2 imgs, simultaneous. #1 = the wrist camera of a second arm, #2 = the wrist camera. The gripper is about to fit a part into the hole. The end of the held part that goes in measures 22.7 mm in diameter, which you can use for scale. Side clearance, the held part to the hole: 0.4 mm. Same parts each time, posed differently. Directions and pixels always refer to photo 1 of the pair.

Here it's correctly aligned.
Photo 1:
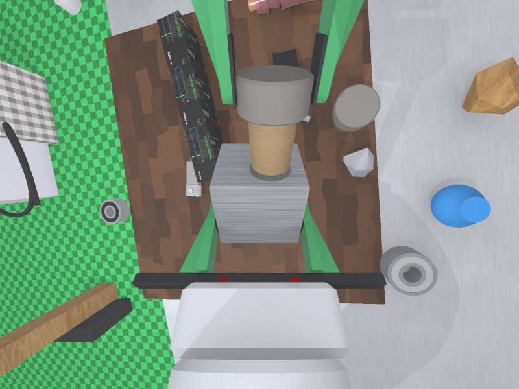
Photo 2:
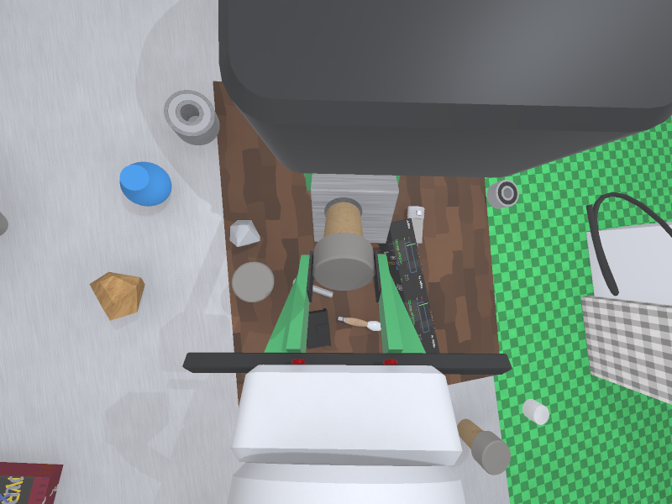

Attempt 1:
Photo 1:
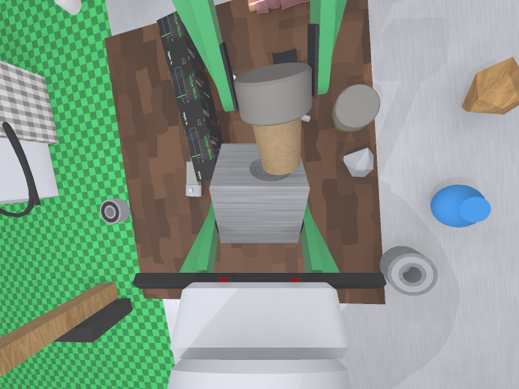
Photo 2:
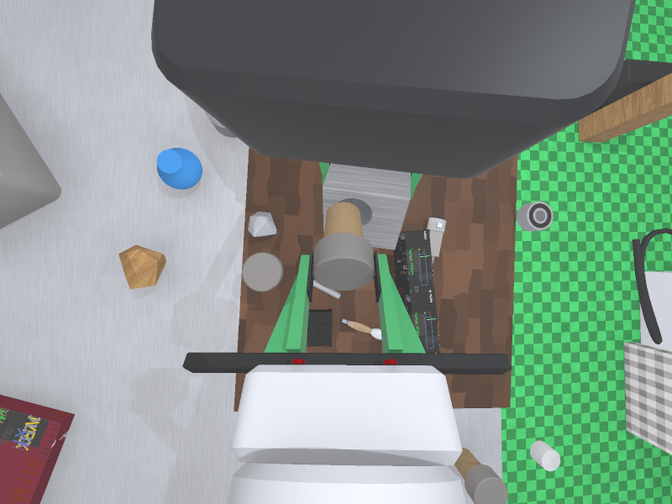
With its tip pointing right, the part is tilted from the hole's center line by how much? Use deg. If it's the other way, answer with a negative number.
9
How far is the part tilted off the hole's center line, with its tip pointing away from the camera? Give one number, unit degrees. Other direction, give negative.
0
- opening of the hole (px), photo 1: (270, 168)

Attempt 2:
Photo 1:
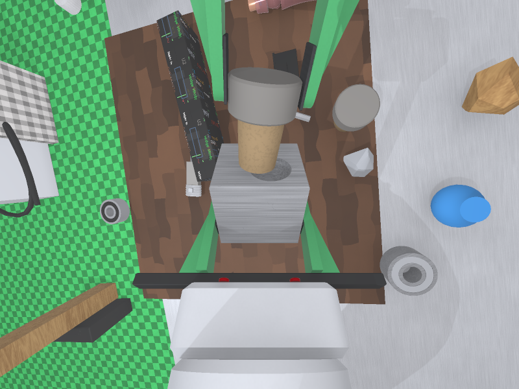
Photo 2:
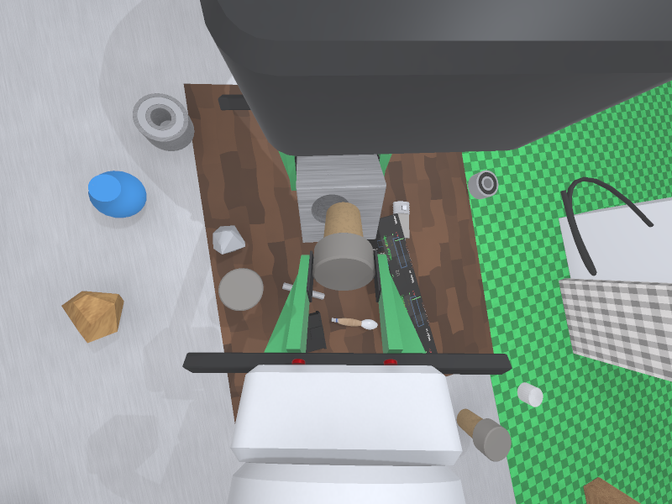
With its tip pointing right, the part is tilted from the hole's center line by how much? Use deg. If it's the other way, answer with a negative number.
-5
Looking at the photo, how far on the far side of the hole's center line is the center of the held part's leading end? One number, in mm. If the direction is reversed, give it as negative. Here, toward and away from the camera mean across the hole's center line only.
3.4
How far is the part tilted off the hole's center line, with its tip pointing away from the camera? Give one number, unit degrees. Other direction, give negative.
-1
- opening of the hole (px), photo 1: (270, 168)

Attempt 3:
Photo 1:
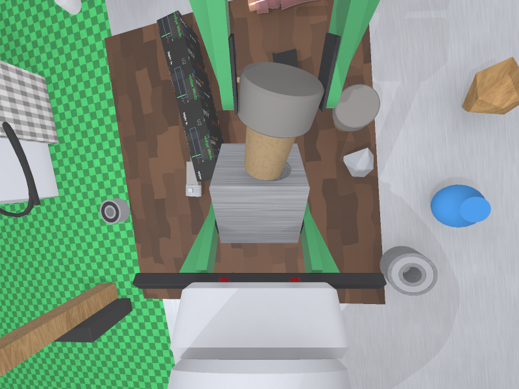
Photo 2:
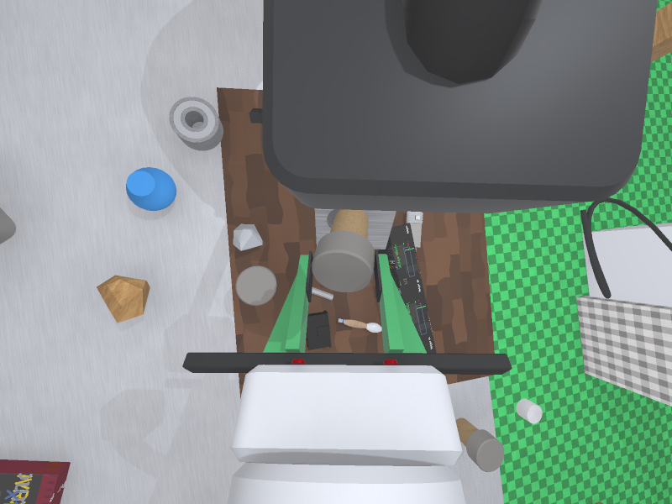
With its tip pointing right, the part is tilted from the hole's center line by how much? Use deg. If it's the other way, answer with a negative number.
-9
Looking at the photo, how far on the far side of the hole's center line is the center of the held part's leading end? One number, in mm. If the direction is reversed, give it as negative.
-3.6
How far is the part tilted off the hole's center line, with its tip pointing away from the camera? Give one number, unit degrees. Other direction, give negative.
7
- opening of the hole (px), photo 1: (270, 168)

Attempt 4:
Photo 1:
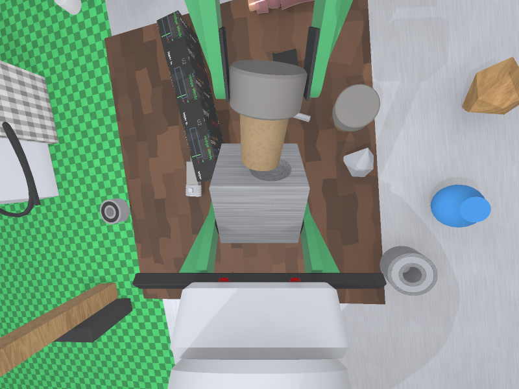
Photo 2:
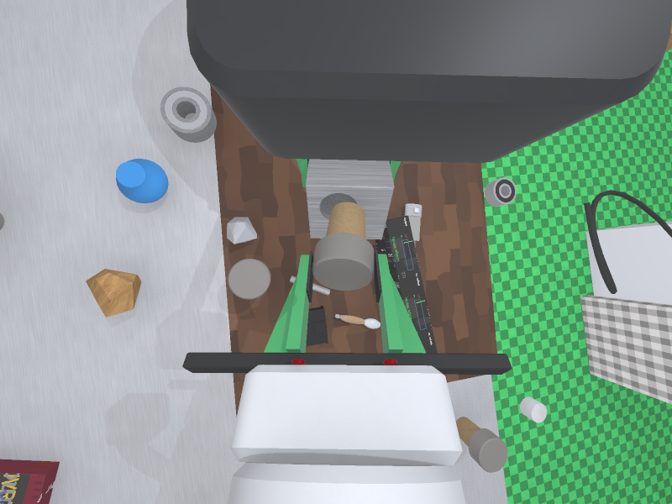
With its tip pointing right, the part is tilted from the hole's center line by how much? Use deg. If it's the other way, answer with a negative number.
-4
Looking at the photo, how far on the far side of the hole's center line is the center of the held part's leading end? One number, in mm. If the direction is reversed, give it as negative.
1.0
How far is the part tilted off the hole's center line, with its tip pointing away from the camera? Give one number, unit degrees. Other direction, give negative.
-1
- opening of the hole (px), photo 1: (270, 168)

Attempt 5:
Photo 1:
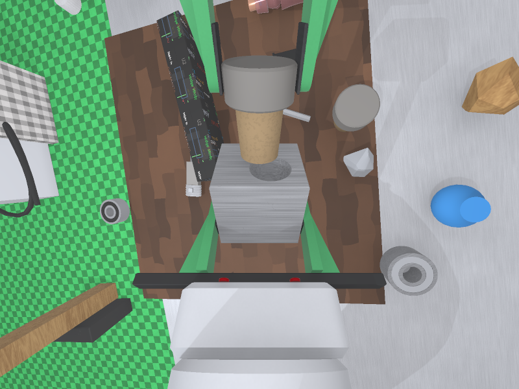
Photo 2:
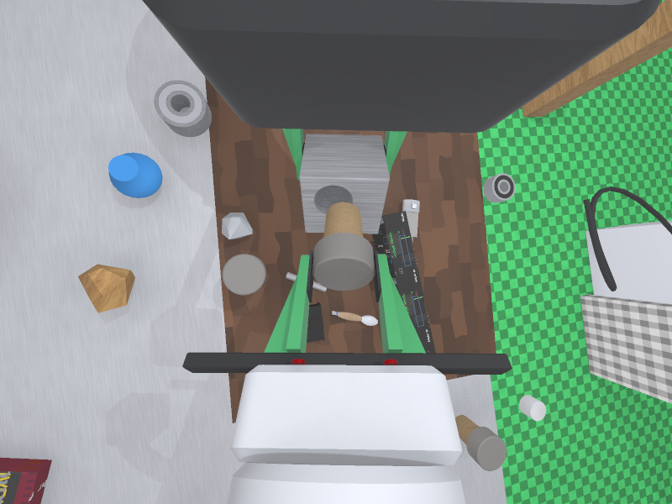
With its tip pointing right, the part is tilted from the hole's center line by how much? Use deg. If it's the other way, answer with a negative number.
0
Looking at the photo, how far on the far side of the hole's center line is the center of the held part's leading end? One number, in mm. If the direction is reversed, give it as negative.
5.9
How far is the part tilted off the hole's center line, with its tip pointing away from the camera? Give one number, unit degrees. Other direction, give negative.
0
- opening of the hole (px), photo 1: (270, 168)
